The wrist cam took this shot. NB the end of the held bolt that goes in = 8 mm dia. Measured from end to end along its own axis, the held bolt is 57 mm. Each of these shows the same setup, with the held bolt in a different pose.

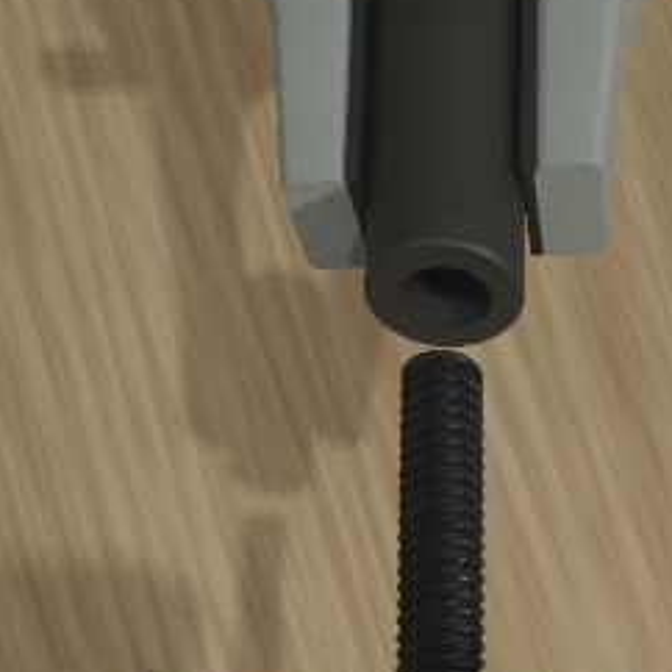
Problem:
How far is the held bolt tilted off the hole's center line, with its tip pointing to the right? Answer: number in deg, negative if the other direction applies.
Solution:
-1

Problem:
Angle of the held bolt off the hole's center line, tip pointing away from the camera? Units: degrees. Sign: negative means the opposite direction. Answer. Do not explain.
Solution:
0

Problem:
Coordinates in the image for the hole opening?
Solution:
(444, 299)

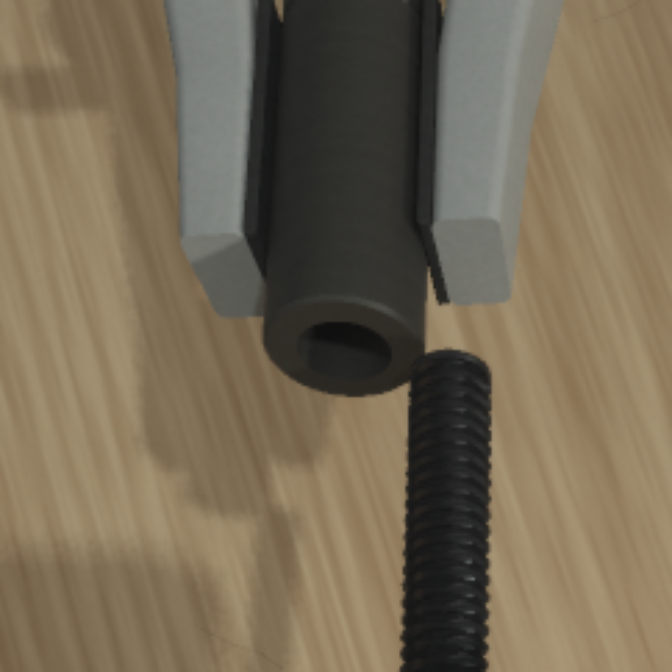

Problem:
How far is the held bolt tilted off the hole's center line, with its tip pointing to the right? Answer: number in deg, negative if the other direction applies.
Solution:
0

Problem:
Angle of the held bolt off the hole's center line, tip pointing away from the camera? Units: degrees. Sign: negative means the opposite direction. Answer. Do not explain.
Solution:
0

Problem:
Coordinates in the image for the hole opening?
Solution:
(344, 351)

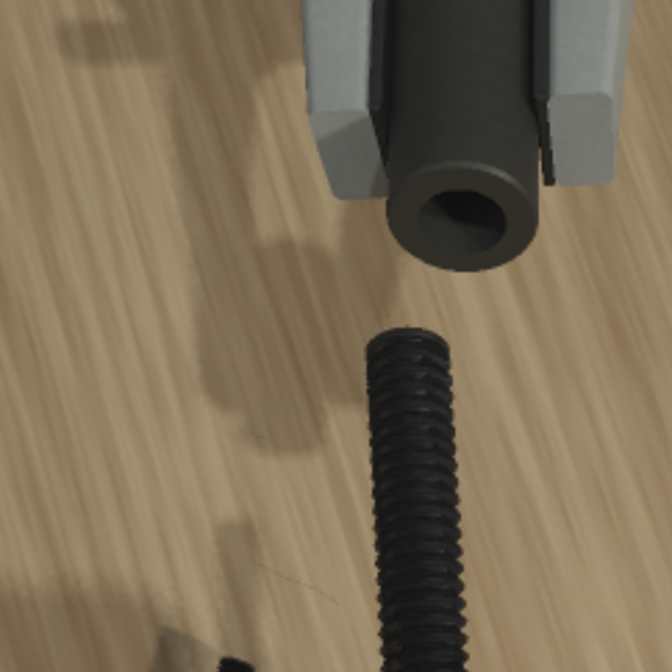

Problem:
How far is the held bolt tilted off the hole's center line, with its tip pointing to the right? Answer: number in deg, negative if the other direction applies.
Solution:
-4

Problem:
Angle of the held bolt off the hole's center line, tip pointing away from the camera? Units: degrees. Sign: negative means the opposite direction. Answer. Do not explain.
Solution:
-5

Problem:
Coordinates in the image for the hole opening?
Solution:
(462, 222)

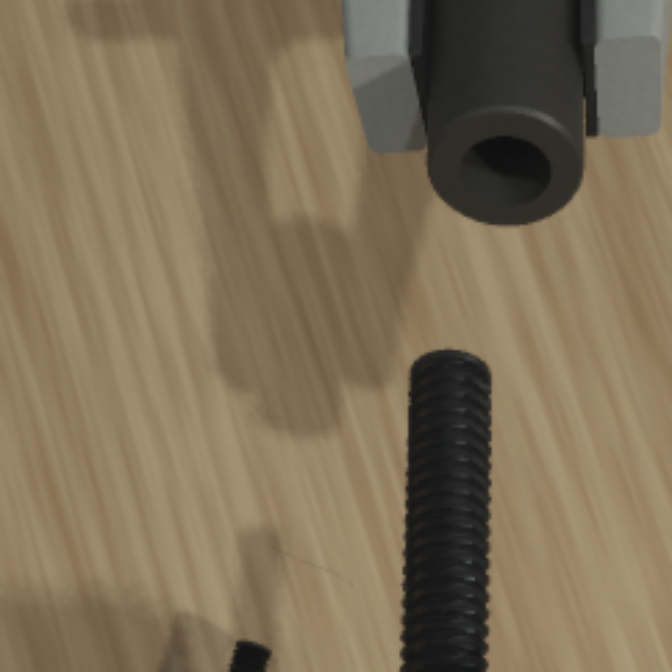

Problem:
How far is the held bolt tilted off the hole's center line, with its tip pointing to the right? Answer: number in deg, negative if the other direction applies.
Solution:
0

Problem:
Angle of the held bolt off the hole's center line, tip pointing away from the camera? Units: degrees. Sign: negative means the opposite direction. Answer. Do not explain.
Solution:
0

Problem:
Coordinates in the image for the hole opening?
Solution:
(505, 172)

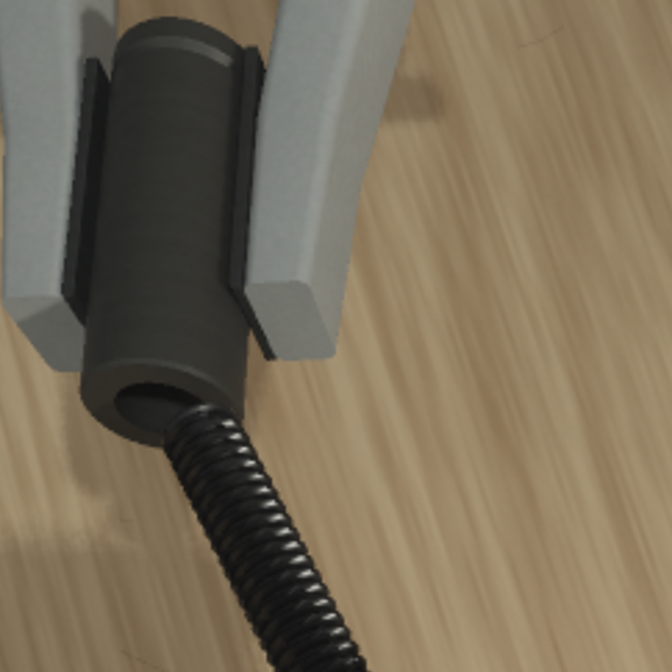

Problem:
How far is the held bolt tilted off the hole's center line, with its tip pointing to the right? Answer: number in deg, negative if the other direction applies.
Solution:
-25

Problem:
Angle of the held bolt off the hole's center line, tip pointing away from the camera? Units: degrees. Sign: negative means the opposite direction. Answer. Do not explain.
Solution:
12

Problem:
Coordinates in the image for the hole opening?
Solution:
(162, 410)

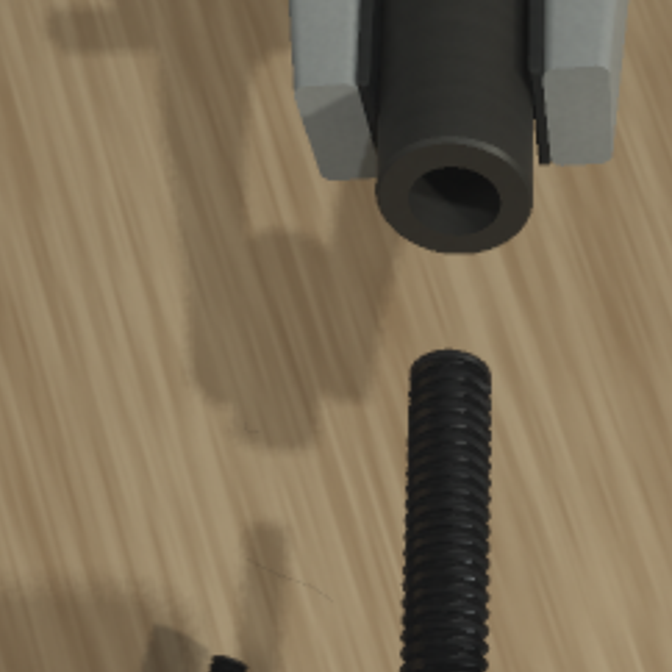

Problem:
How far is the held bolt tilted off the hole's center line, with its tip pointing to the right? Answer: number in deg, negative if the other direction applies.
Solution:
0

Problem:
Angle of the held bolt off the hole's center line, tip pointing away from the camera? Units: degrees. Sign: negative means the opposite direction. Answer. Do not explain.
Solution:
0

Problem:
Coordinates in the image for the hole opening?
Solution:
(454, 202)

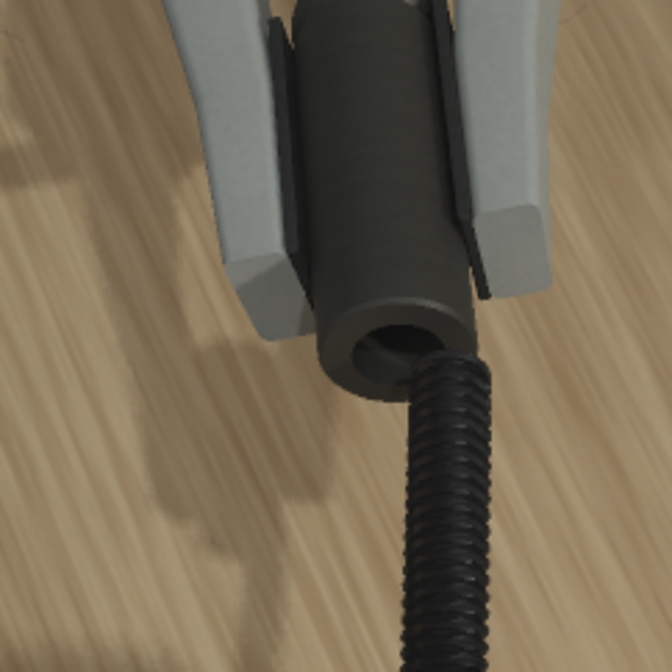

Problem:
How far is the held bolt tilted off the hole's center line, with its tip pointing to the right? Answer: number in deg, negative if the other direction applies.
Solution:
7

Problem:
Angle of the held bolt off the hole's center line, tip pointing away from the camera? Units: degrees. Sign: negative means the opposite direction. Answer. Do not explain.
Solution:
-1

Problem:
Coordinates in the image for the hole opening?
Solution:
(399, 356)

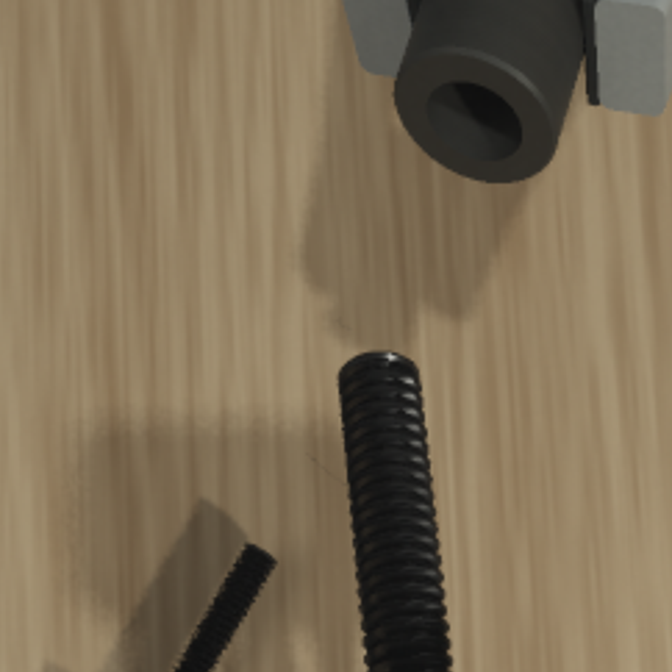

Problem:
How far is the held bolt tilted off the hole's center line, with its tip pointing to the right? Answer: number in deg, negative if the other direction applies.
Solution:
-20

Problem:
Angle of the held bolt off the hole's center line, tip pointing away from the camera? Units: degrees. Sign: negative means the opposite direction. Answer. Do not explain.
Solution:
8

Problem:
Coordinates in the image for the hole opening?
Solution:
(474, 122)
